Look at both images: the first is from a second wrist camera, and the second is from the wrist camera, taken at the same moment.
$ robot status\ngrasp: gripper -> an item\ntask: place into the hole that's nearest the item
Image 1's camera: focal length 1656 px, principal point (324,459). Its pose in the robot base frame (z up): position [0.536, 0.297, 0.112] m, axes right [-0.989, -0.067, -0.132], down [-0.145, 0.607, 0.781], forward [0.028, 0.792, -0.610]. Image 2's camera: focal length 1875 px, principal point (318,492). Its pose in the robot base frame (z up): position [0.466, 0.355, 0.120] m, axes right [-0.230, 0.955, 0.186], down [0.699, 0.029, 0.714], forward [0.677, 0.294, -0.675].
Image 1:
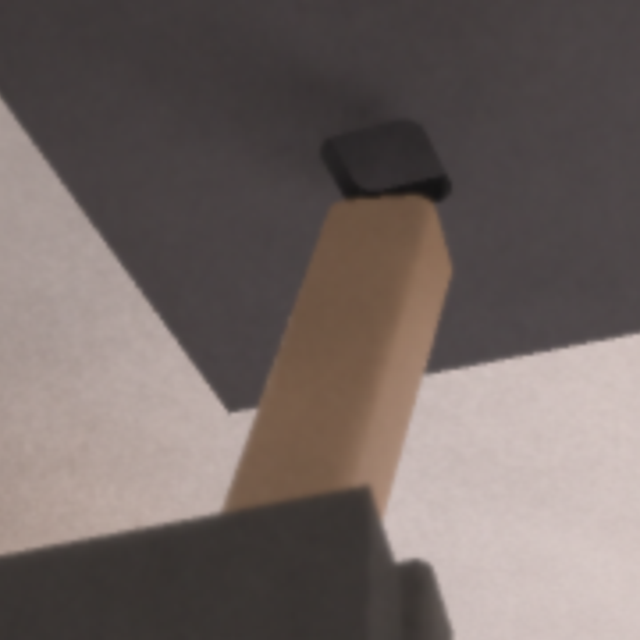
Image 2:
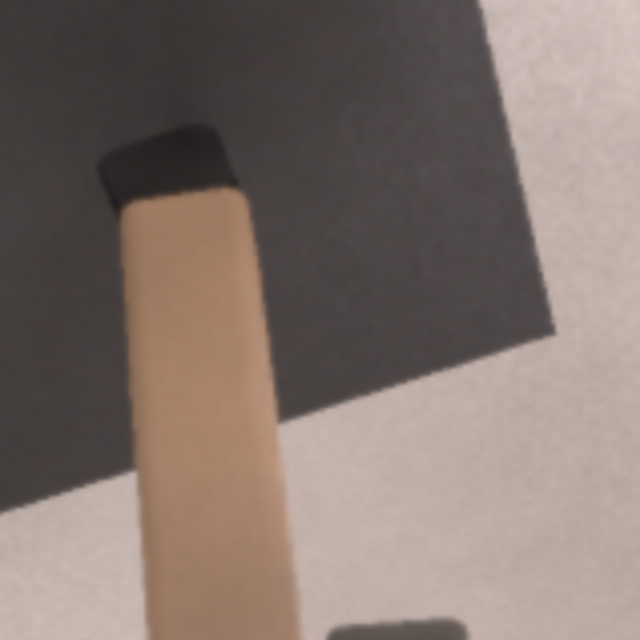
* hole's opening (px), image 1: (386,170)
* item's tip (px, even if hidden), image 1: (391,237)
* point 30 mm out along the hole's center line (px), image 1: (334,486)
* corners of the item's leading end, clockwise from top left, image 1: (334,203), (427,196), (448,271), (358,276)
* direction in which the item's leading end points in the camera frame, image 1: [0.23, -0.73, 0.65]
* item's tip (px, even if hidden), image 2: (189,235)
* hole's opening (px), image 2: (170,185)
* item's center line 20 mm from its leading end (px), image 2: (212,475)
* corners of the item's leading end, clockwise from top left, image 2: (126,203), (236,187), (250,265), (145,281)
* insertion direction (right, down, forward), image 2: [-0.19, -0.71, 0.67]
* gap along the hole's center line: 6.9 mm
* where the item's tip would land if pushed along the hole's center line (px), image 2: (175,170)
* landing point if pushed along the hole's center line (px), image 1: (401,173)
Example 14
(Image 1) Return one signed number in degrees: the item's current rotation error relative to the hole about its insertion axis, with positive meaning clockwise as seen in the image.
8
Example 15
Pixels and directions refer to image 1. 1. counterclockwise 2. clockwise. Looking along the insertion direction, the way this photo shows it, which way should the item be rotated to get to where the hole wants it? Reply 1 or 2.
1
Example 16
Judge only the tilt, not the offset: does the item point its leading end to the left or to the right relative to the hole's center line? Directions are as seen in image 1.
right
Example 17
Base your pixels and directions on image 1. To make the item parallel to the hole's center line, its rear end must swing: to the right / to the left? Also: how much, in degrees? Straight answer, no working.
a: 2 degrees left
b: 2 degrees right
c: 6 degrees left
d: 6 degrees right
d
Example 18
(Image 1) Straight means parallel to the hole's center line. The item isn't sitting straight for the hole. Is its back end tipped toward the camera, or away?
Toward
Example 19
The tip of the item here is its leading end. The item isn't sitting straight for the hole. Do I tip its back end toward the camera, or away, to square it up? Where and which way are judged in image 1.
Away
